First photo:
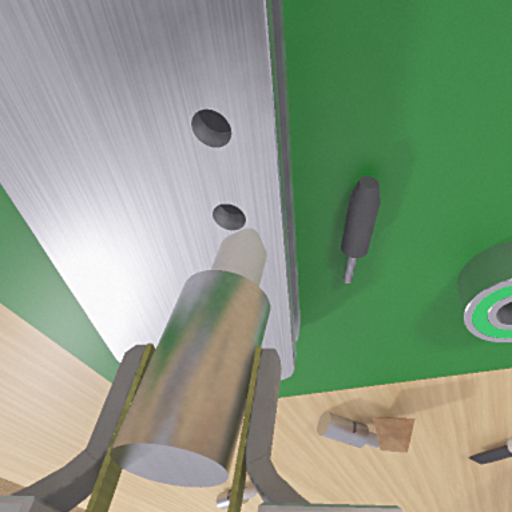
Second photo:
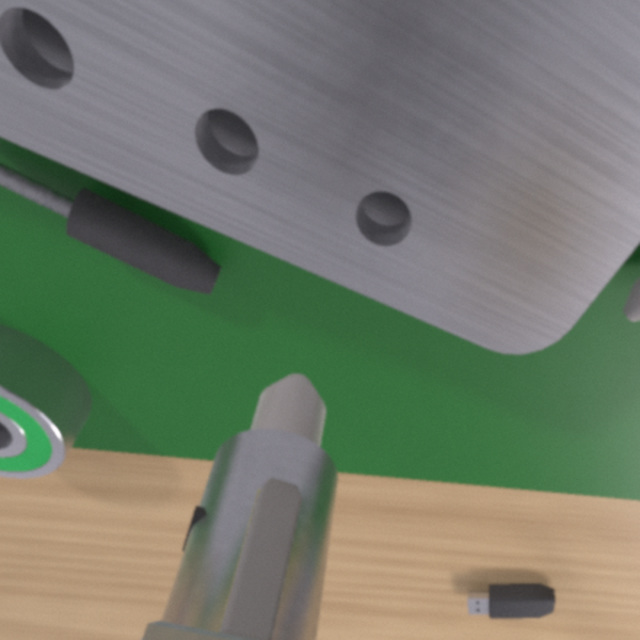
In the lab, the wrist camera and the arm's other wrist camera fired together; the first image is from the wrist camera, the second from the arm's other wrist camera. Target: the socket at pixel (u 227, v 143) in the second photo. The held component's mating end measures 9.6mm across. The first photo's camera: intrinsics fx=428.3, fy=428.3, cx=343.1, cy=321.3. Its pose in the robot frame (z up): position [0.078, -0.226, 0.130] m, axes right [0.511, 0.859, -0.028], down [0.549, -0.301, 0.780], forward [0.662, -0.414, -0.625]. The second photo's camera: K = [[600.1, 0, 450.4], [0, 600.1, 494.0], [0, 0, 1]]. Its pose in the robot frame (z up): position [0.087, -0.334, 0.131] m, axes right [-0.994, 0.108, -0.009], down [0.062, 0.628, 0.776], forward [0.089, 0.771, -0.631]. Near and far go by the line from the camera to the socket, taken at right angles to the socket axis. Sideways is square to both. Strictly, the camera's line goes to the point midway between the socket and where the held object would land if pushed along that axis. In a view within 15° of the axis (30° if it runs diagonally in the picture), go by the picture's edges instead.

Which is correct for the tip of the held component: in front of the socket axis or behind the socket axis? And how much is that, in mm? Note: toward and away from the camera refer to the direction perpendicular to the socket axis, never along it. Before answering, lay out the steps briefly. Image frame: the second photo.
The second photo: tip at [298, 384], socket at [227, 143]
The first photo: tip at [249, 235], socket at [229, 217]
Let g be the gap along the axis, d the offset away from the second photo's camera, and s the offset to the right in the second photo
s ≈ 22.2 mm
In the second photo it looks 21.6 mm out along the axis: 0.46 g + 0.87 d - 0.18 s = 21.6
In the first photo it looks 2.0 mm out along the axis: 0.65 g - 0.23 d - 0.72 s = 2.0
Solving: g = 32.1 mm, d = 12.5 mm
So: behind, 12.5 mm
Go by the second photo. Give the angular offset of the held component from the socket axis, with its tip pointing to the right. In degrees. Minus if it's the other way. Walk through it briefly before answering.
Tip at [298, 384]
10 mm back along its center line: [288, 427]
If it were straight, that would be at [286, 429]
The difference has a component of 0.4 px to the right
At about 7.2 px/mm, that's 0.4 / 7.2 = 0.1 mm
Its rear end leans asin(0.1 / 10) = 1° that way, so its tip points to the left
So: -1
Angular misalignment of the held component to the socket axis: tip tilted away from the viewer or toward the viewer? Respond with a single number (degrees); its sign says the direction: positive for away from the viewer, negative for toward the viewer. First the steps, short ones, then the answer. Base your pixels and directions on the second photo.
Tip at [298, 384]
10 mm back along its center line: [288, 427]
If it were straight, that would be at [286, 429]
The difference has a component of 2.6 px toward the viewer
At about 4.84 px/mm, that's 2.6 / 4.84 = 0.5 mm
Its rear end leans asin(0.5 / 10) = 3° that way, so its tip points away from the viewer
So: 3
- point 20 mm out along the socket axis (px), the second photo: [192, 201]
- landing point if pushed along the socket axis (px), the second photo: [327, 271]
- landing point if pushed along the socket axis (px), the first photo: [270, 153]
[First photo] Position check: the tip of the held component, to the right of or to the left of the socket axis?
right
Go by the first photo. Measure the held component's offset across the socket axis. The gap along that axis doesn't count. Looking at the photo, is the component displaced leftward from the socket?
No
